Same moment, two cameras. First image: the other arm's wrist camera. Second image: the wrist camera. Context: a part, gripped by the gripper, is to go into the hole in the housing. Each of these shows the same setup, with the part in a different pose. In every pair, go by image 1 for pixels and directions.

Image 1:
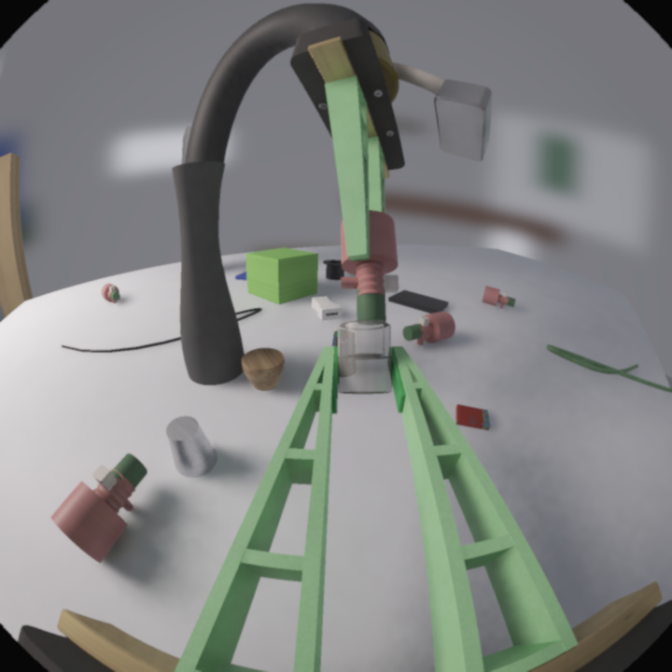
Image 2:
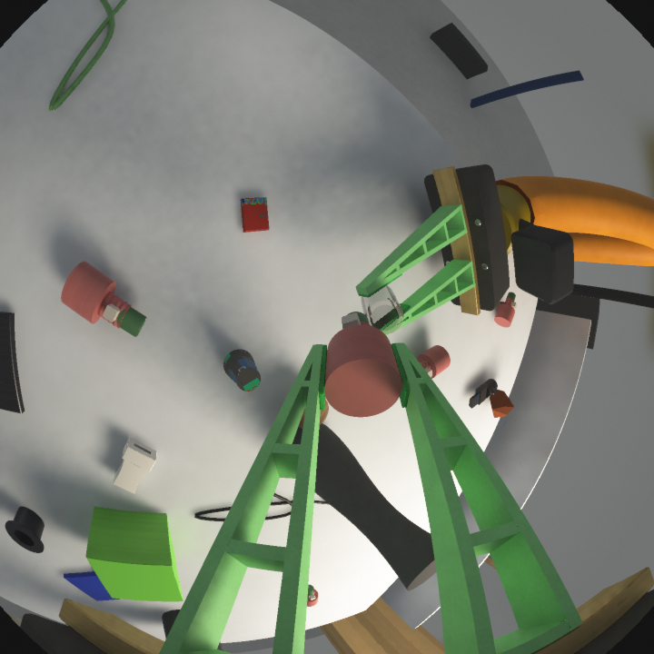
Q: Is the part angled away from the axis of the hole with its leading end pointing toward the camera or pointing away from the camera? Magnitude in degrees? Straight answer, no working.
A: 0.0°
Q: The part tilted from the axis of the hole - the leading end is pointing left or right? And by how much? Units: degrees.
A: 0.0°
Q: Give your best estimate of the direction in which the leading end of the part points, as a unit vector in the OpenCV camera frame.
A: [0.00, 0.99, -0.15]

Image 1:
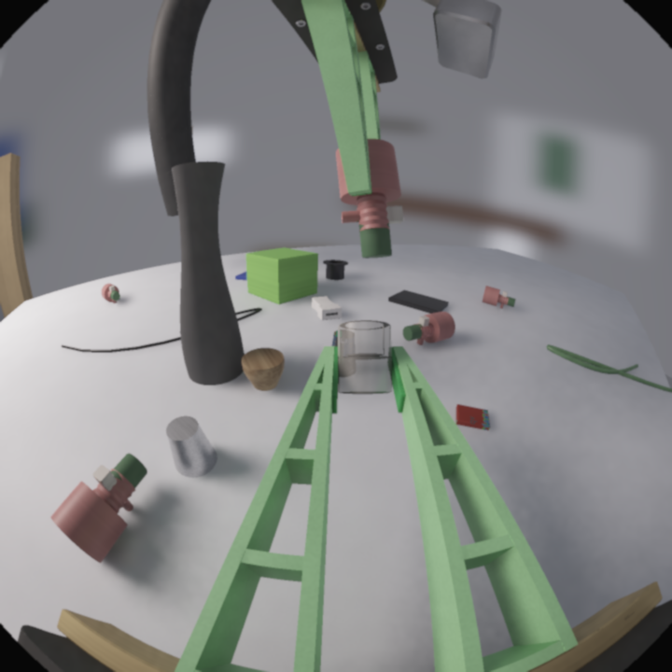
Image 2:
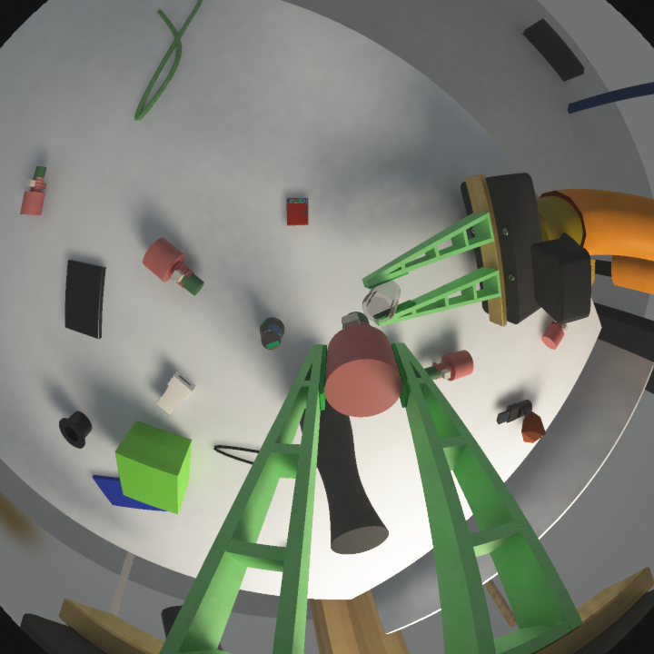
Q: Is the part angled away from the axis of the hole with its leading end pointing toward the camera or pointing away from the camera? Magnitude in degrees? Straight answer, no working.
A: away, 20.4°
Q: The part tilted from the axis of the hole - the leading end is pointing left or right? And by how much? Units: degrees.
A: right, 2.6°
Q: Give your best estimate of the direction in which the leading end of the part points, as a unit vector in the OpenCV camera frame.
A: [0.09, 0.98, 0.19]

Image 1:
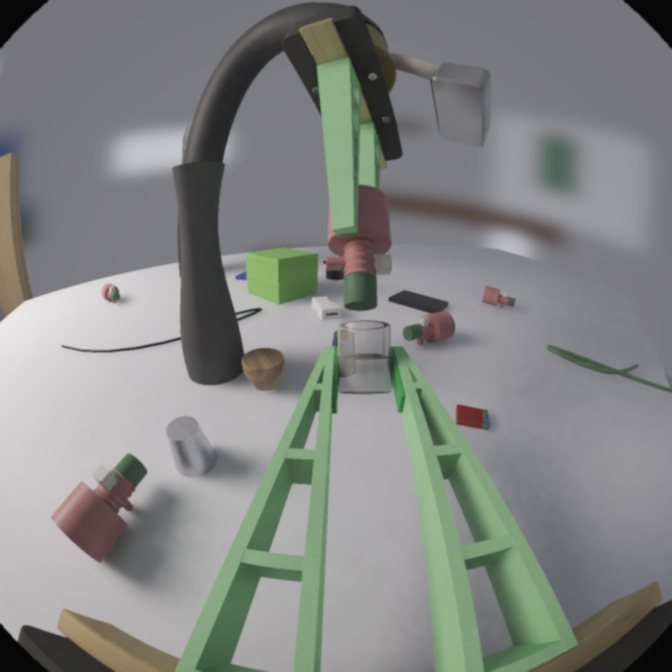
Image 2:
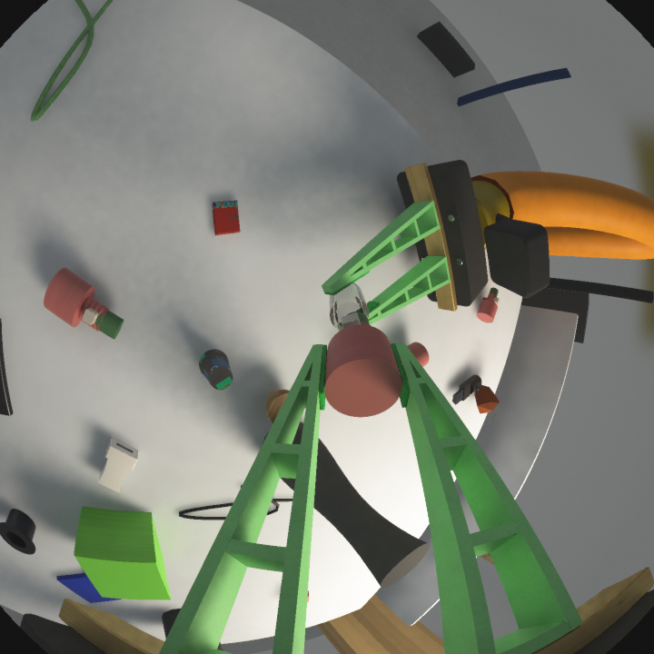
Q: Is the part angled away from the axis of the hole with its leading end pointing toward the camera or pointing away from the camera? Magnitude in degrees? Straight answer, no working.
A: toward, 2.3°
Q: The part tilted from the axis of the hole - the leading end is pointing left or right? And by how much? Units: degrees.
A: left, 0.7°
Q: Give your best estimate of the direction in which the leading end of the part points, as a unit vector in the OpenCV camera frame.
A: [-0.02, 0.98, -0.19]

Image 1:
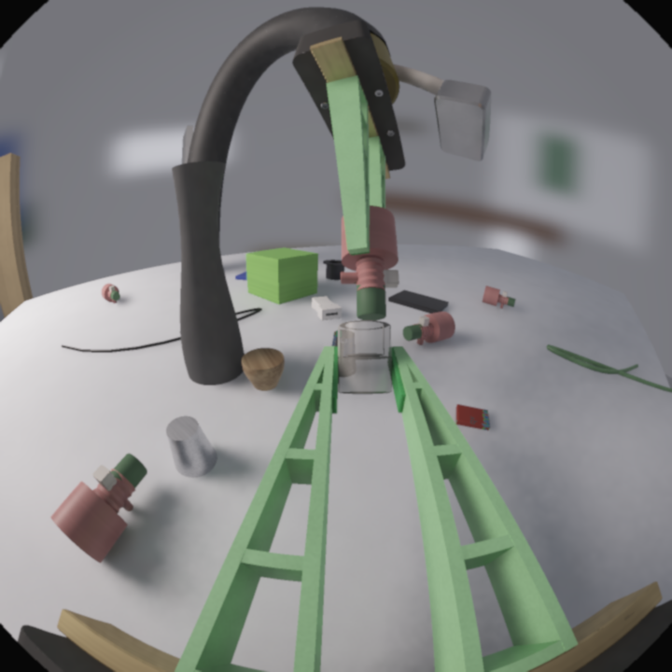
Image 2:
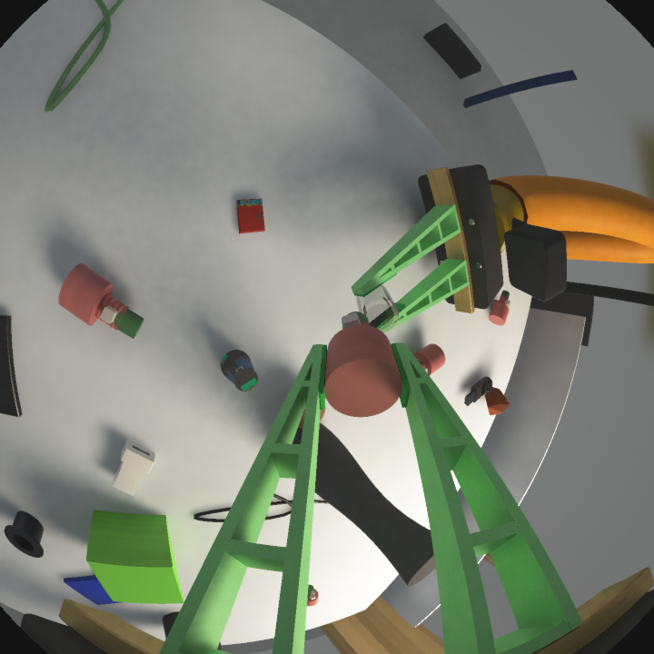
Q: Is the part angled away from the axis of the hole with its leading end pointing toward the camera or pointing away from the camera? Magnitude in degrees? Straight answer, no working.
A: toward, 1.3°
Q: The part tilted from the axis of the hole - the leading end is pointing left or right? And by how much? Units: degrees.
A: left, 0.3°
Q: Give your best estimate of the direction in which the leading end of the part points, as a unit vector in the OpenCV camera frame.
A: [-0.01, 0.98, -0.18]

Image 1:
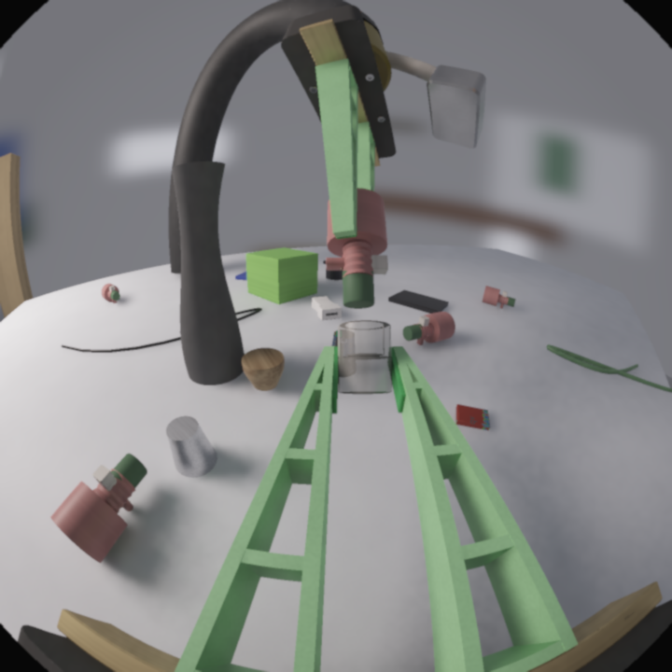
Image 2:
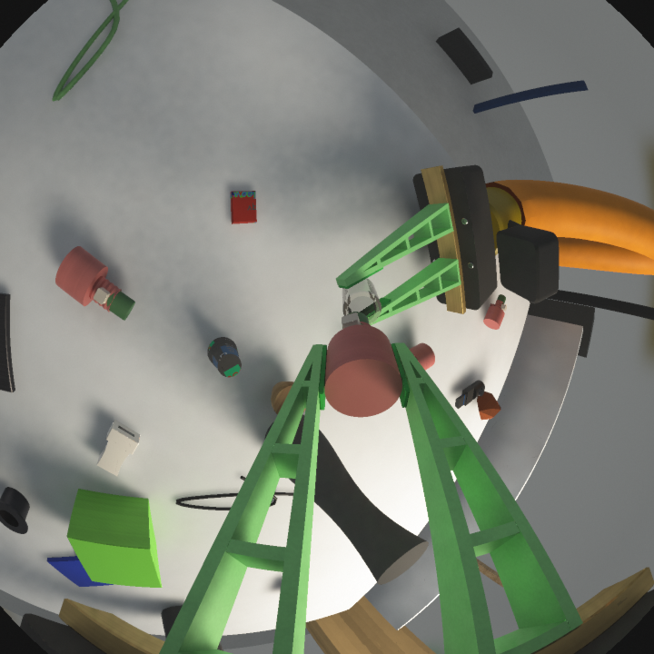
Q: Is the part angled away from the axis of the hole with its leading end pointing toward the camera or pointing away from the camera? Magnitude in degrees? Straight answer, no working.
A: 0.0°
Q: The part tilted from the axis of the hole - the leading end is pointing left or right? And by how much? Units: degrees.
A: 0.0°
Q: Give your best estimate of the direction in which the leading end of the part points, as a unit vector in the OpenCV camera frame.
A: [0.00, 0.99, -0.15]

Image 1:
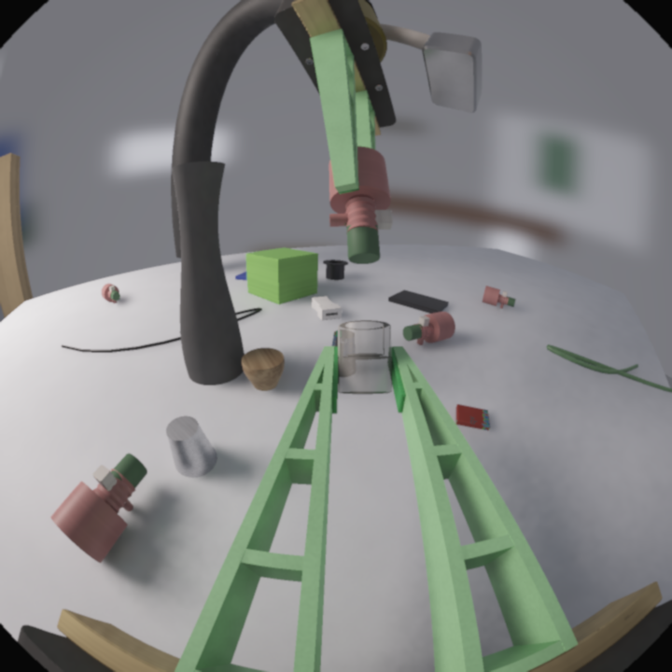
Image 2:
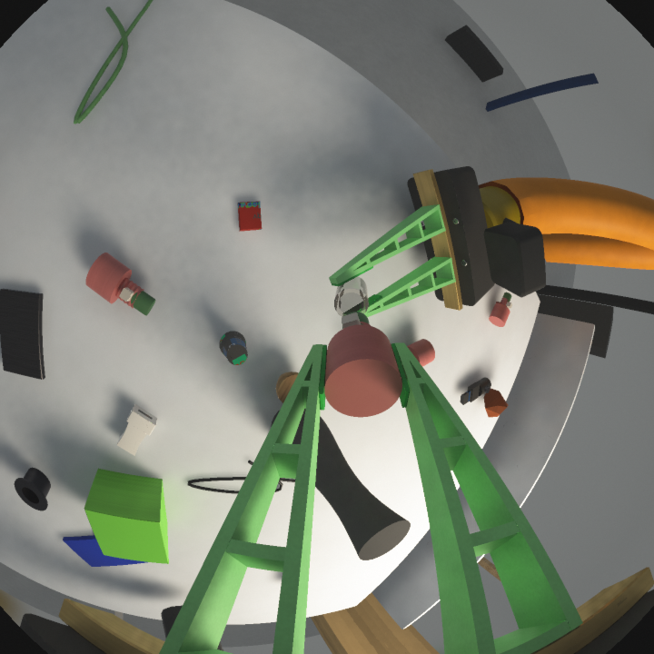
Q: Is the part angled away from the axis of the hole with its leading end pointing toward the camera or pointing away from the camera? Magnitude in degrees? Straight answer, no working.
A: away, 3.7°
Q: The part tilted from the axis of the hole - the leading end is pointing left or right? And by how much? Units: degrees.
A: right, 1.3°
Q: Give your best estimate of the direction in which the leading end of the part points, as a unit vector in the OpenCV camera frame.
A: [0.03, 1.00, -0.09]
